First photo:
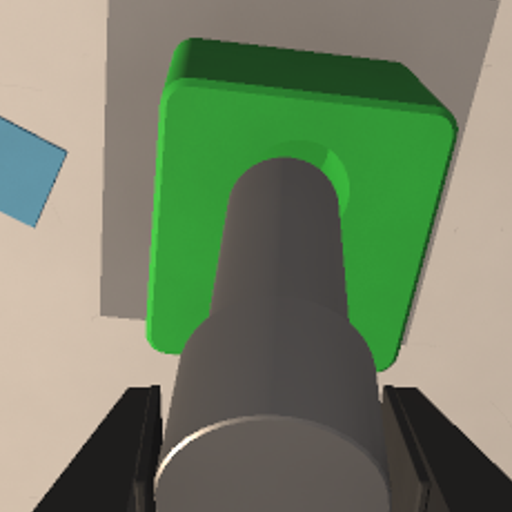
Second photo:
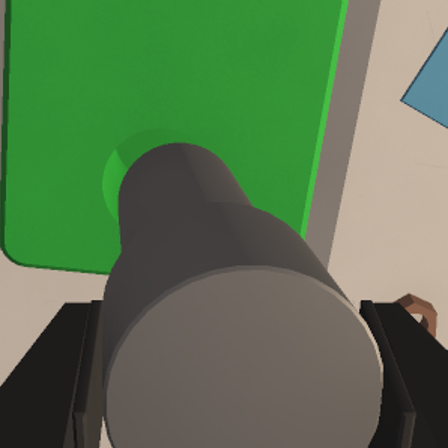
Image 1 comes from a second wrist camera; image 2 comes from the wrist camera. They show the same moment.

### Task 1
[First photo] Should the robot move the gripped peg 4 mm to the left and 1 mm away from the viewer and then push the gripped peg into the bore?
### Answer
No. That move goes the wrong way. Tilt the gripped peg's back end 6 degrees to the right and 4 degrees toward the viewer, pivoting on its leading end. Shift the gripped peg 4 mm to the right and 1 mm away from the viewer. Then push it straight in.
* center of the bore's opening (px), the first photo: (295, 194)
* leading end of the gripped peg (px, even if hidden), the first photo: (283, 208)
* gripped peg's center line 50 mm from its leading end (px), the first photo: (279, 306)
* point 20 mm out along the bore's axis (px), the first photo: (301, 219)
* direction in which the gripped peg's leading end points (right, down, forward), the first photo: [0.08, -0.62, 0.78]
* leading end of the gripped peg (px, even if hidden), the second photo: (177, 201)
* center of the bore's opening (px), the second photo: (160, 186)
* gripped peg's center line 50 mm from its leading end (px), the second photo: (198, 263)
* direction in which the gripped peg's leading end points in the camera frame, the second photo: [-0.08, -0.36, 0.93]
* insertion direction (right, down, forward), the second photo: [0.00, -0.44, 0.90]
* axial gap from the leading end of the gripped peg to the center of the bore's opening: 12 mm
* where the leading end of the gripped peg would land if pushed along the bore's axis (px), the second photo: (177, 186)
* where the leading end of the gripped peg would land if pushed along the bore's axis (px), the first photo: (280, 193)
